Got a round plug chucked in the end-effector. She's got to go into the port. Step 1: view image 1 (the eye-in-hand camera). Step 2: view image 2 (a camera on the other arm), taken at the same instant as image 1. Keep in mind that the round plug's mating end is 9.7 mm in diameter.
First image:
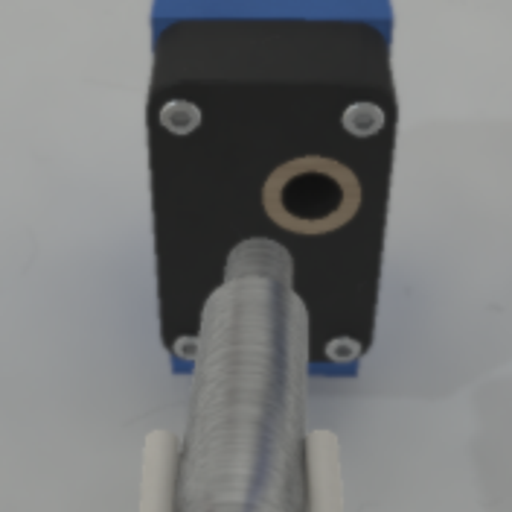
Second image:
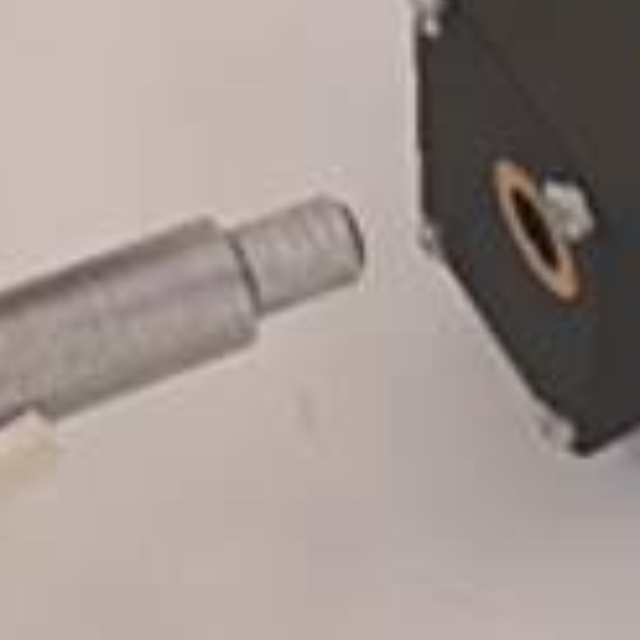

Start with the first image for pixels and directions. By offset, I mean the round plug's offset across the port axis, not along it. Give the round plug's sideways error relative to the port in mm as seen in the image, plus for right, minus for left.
-8.0 mm
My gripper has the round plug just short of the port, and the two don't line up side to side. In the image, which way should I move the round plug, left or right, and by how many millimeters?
Right, 8.0 mm
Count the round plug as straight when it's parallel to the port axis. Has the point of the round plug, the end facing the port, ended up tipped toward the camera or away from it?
Away from it
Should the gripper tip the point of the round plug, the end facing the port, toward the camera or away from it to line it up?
Toward the camera
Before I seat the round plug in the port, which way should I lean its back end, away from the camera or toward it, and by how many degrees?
Away from the camera, by 8 degrees.
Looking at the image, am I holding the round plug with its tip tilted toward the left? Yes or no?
No
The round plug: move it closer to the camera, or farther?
Farther
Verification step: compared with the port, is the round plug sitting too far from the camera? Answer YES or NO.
NO
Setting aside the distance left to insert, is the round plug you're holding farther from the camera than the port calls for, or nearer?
Nearer
